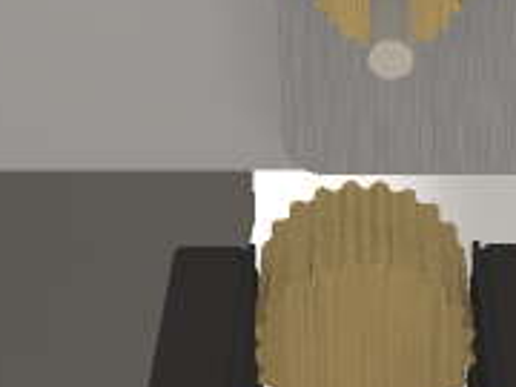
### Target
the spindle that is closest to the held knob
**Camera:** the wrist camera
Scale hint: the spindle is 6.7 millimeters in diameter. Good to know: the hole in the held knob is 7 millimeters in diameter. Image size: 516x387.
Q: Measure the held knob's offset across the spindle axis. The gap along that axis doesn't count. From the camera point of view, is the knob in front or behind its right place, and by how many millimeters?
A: Behind, 8.1 mm
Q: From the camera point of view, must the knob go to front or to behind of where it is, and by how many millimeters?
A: To front, 8.1 mm
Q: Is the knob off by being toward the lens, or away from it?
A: Away from the lens, 8.1 mm.
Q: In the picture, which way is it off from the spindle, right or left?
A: left
